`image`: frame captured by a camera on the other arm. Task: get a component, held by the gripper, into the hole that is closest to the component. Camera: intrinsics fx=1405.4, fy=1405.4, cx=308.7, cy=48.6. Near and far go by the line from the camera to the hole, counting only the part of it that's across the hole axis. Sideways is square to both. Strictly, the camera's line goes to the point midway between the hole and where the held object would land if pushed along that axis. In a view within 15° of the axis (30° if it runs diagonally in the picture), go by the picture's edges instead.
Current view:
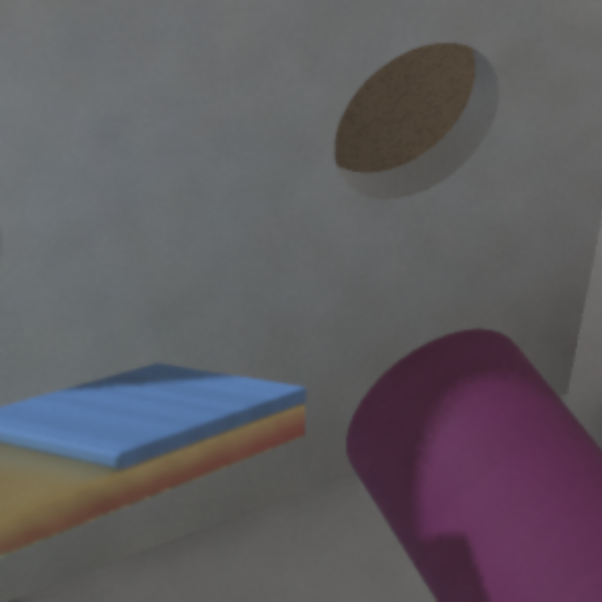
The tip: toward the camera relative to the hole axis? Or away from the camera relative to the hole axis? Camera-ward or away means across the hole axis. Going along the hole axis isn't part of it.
away
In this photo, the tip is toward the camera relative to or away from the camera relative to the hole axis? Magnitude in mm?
away, 8.6 mm
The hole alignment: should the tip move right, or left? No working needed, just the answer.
right
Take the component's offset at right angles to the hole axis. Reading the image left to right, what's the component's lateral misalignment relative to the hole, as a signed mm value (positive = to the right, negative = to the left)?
-23.3 mm
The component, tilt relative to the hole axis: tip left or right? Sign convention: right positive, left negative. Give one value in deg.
0
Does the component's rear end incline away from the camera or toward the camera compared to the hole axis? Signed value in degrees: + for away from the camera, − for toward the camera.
0
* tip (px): [436, 407]
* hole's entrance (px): [418, 123]
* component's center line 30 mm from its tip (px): [561, 582]
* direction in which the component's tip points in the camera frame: [-0.44, -0.51, 0.74]
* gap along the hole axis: 35.4 mm
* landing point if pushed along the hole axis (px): [322, 247]
